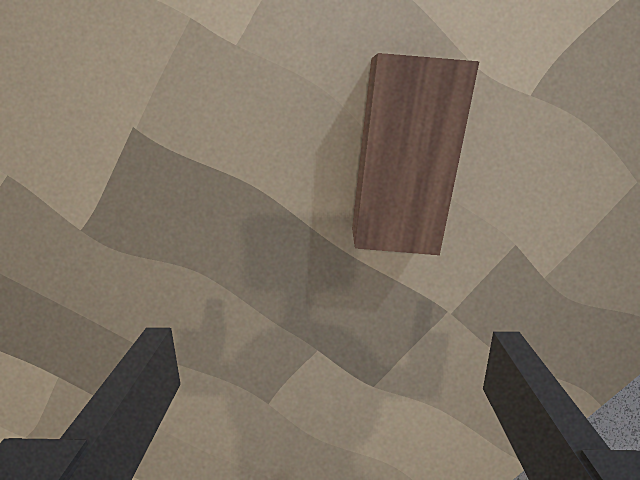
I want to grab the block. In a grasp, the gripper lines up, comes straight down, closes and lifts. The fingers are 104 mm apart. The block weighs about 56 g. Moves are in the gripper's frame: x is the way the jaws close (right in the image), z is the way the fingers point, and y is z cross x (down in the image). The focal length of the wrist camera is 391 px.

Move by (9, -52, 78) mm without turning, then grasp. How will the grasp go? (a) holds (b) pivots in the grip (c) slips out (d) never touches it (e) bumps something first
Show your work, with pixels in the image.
Open fingertips: (241, 161) and (462, 161)
Their height above the table: 12 mm
Way in: clear.
The fingers overlap it by 16 mm from their tips.
Width at the pads: 39 mm
Once gripped, the pads press on it head-on.
Weight: about 56 g
Center of mass: (405, 157), 2 mm horizontally from the middle of where it's gripped
The pads can hold that.
Answer: a
